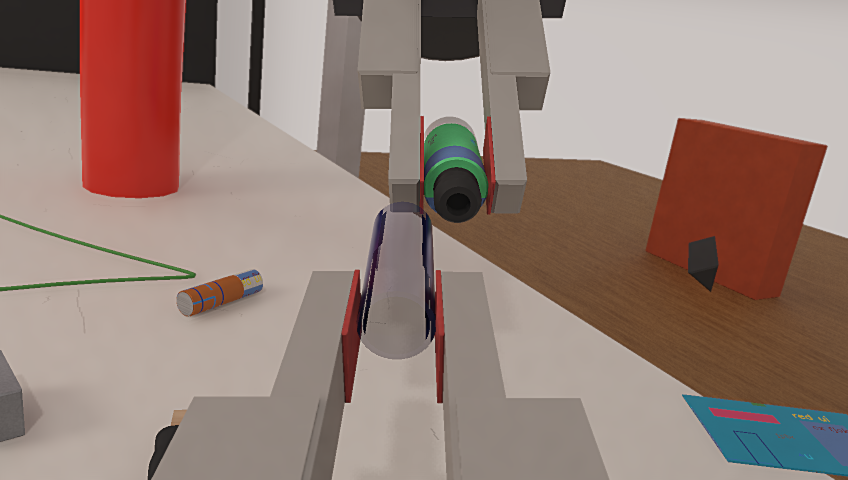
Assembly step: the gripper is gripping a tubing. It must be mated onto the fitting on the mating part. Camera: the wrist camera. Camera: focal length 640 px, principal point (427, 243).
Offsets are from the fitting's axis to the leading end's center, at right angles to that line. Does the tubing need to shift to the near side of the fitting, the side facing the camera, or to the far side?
near
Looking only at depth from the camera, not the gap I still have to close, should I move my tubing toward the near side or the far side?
Toward the near side.
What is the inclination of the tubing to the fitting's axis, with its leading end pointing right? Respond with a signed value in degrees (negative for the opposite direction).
0
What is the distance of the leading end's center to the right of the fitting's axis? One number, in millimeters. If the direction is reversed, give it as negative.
-15
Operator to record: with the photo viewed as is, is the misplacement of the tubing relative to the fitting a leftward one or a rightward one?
Leftward
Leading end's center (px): (402, 228)
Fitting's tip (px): (458, 204)
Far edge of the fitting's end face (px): (458, 222)
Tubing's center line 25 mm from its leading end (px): (400, 270)
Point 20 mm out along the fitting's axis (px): (462, 234)
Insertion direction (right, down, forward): [-0.01, -0.41, 0.91]
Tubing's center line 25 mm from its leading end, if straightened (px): (400, 270)
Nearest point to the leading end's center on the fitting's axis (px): (458, 206)
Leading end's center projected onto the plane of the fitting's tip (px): (403, 227)
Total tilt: 0°
